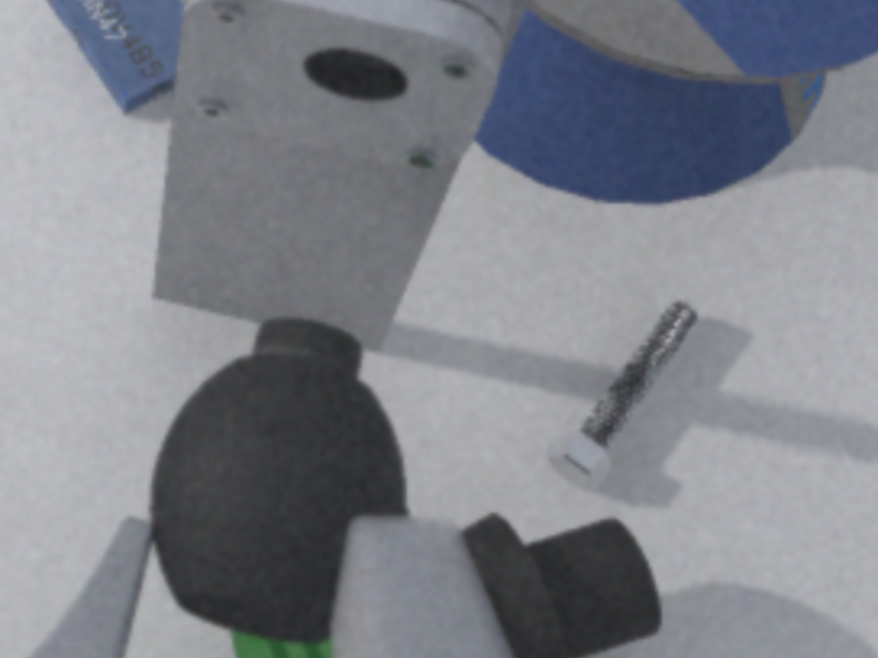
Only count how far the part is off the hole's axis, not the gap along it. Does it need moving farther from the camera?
No.
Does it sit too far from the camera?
Yes.
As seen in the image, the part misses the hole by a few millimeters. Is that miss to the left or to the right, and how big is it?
To the right, 2 mm
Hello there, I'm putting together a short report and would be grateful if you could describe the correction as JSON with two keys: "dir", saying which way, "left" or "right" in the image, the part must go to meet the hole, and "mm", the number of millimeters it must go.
{"dir": "left", "mm": 2}
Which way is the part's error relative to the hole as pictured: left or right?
Right
